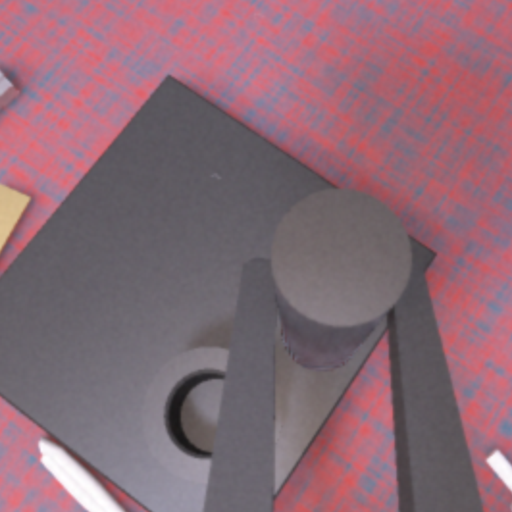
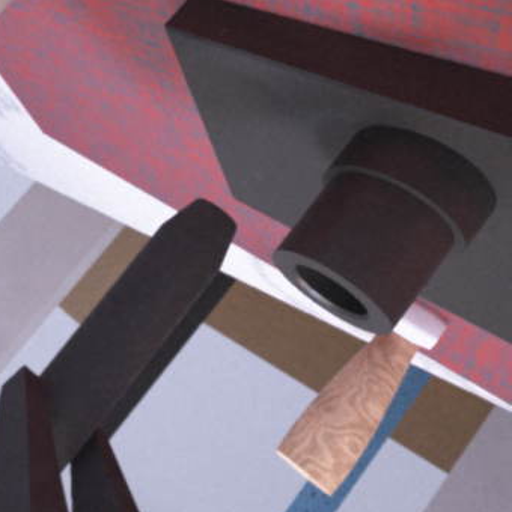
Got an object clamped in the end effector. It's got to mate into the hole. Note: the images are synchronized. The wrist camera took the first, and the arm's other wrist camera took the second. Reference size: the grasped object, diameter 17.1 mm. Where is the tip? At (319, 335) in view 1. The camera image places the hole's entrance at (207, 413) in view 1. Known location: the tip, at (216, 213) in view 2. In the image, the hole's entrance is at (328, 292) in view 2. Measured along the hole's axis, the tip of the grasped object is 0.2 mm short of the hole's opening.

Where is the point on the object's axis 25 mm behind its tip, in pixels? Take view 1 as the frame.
(323, 321)

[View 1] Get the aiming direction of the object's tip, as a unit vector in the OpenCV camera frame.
[-0.01, 0.30, 0.95]

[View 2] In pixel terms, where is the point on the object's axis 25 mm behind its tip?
(152, 294)

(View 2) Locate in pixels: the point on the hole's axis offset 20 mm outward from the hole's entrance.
(275, 362)

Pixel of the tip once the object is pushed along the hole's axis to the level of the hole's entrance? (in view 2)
(216, 213)

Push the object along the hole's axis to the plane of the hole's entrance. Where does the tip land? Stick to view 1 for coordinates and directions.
(319, 336)

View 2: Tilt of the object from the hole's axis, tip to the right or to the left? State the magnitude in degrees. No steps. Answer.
1° left

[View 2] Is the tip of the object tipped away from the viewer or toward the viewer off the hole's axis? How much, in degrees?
0°

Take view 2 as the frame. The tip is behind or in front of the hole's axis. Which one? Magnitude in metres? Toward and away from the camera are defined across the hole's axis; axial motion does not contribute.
0.0006 m behind

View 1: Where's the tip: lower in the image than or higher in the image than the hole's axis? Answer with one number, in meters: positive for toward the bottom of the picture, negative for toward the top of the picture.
-0.0167
